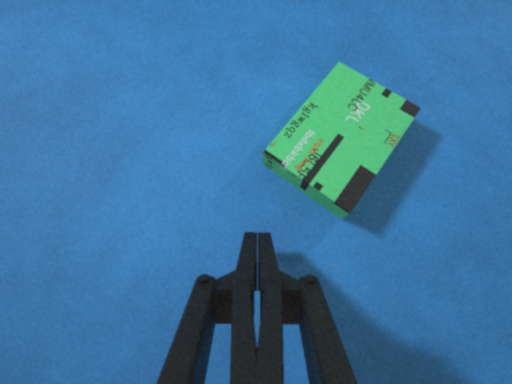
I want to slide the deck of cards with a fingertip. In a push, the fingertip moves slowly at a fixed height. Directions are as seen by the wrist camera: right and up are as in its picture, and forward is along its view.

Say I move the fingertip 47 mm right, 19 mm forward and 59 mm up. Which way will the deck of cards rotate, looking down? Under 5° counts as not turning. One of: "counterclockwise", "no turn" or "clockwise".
no turn

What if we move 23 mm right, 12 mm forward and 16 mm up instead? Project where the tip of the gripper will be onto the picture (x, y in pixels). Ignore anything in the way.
(292, 216)

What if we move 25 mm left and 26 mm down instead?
(215, 287)

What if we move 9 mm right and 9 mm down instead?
(272, 260)
